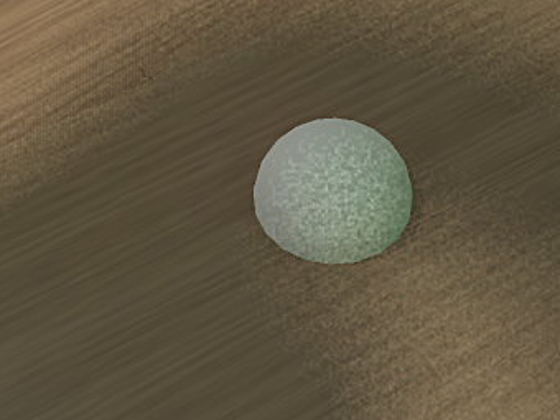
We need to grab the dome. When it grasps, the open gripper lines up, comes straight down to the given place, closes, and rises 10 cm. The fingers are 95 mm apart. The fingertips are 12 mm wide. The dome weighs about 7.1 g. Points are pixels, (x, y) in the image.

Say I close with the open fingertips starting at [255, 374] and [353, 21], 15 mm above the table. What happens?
It slips out of the fingers as they lift.
